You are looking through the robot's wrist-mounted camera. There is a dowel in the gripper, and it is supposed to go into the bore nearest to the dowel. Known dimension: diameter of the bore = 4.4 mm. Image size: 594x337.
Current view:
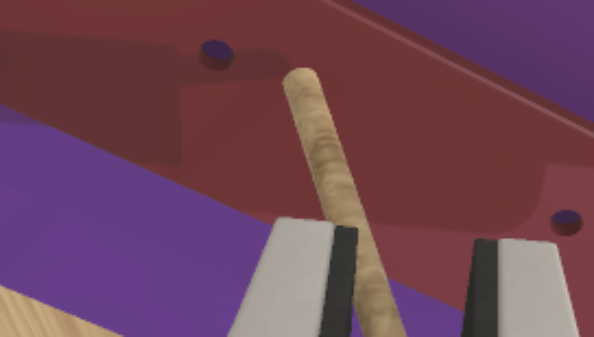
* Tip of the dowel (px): [300, 80]
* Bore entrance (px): [216, 55]
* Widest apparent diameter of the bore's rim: 37 px
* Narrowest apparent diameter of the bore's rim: 30 px
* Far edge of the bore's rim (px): [212, 70]
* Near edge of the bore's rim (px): [219, 40]
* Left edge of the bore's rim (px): [198, 50]
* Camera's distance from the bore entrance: 17.0 cm
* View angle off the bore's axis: 33.1°
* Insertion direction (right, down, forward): [0.04, -0.60, 0.80]
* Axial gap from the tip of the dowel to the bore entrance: 3.2 mm
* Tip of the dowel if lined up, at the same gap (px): [211, 69]
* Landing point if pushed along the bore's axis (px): [303, 66]
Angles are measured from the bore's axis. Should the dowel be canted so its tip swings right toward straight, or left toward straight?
Right
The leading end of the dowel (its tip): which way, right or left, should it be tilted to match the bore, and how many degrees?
Right, 21.4°
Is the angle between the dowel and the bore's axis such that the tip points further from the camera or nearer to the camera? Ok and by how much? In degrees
7.1° nearer
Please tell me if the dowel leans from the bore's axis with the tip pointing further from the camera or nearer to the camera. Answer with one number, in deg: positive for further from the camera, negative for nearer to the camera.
-7.1
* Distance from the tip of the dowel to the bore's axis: 10.5 mm
